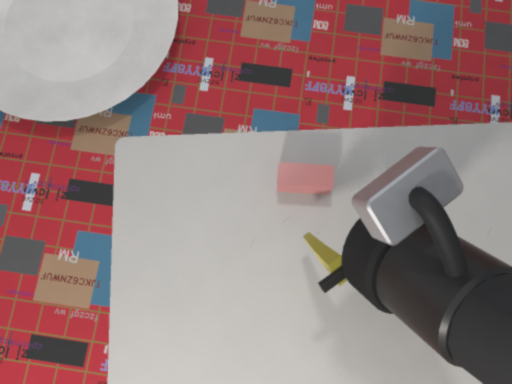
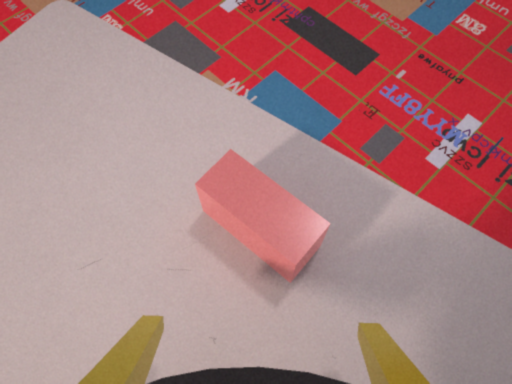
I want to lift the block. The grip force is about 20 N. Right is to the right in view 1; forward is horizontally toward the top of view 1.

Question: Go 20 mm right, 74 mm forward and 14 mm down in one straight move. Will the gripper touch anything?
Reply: Yes.
